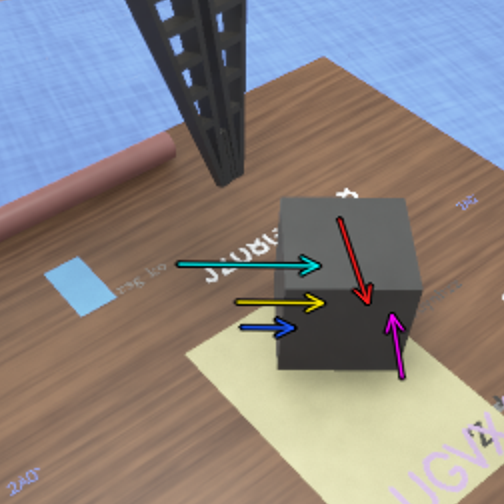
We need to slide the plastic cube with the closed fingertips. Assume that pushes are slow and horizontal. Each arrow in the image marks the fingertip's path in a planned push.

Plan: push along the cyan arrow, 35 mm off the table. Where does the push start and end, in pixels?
From (178, 264) to (317, 265)

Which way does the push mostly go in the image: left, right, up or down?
right

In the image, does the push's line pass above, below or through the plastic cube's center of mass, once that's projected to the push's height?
Above it

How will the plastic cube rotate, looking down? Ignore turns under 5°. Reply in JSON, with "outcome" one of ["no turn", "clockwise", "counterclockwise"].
{"outcome": "clockwise"}
